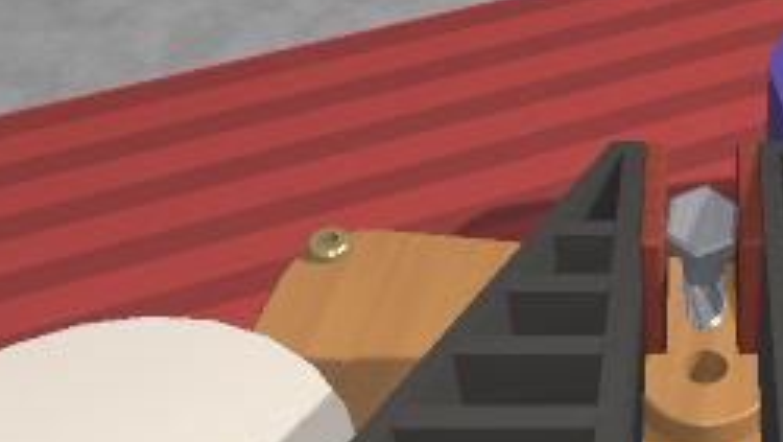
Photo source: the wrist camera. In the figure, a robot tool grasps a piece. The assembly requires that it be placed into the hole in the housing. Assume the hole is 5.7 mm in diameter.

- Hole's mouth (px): x=705, y=366
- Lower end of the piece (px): x=704, y=313
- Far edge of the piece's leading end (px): x=704, y=295
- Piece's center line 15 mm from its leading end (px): x=702, y=260
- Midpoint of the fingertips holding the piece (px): x=701, y=199
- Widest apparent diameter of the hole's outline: 44 px
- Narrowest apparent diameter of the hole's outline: 34 px
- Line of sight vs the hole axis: 41 deg
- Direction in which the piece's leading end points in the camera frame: [0.02, 0.50, 0.86]
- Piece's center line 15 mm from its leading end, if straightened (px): x=705, y=224
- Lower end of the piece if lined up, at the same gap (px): x=705, y=324

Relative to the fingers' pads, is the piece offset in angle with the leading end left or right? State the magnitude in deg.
1 deg right

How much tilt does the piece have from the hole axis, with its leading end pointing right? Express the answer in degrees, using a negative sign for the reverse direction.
1

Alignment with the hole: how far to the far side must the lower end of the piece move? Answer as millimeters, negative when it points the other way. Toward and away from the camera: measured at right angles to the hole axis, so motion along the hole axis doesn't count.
-2

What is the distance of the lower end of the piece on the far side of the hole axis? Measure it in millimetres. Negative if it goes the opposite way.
2

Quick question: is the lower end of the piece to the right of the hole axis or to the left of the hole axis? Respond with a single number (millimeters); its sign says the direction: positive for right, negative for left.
0

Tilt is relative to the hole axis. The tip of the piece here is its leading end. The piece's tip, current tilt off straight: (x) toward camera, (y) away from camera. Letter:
y
